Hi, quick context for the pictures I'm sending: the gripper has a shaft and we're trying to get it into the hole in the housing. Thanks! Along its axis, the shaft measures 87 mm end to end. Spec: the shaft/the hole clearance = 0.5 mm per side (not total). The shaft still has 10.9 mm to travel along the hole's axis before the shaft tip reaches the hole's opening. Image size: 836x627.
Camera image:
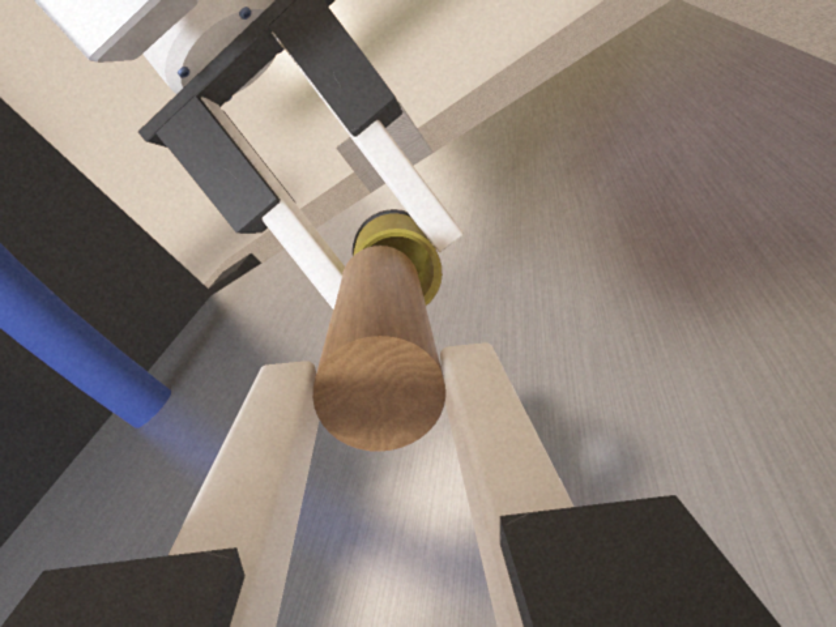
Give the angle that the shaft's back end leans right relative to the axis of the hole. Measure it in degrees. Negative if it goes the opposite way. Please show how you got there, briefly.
Tip at (380, 283)
50 mm back along its center line: (380, 332)
If it were straight, that would be at (380, 332)
The difference has a component of 0.0 px left
At about 3.22 px/mm, that's 0.0 / 3.22 = 0.0 mm
Its back end leans asin(0.0 / 50) = 0° that way
So: 0
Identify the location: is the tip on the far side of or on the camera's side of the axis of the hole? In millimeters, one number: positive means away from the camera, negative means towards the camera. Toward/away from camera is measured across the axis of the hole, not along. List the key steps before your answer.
Tip at (380, 283), hole at (396, 274)
Gap along the axis ≈ 10.9 mm
Pushed straight in, it lands at (380, 275)
Its miss has a component of 0.7 px away from the camera
Scale that way ≈ 2.22 px/mm
Offset = 0.7 / 2.22 = 0.3 mm
So: 0.3
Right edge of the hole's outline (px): (434, 272)
